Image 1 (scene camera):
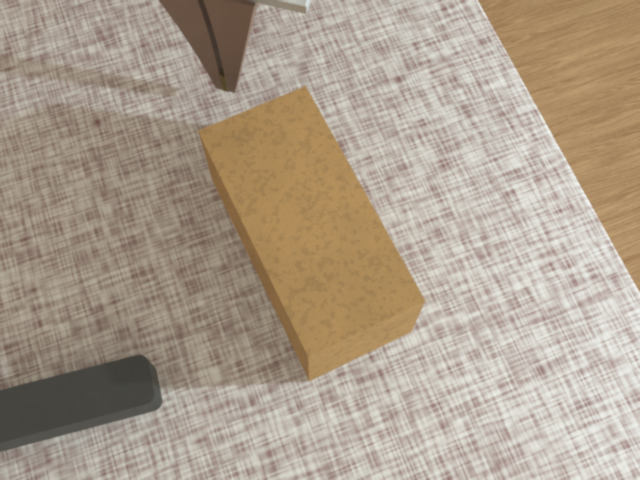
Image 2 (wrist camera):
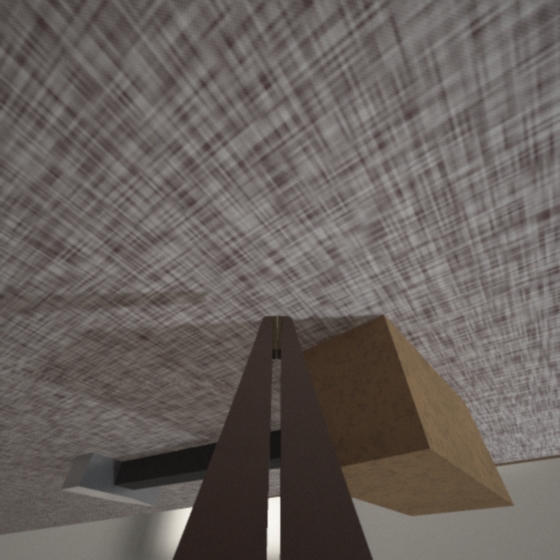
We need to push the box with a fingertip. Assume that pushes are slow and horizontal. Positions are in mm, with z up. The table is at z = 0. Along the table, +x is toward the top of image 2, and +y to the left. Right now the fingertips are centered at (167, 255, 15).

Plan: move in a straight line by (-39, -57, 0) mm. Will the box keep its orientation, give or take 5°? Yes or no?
No

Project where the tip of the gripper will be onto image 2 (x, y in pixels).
(395, 371)

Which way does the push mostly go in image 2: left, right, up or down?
right

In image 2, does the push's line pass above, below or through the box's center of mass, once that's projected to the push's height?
Above it
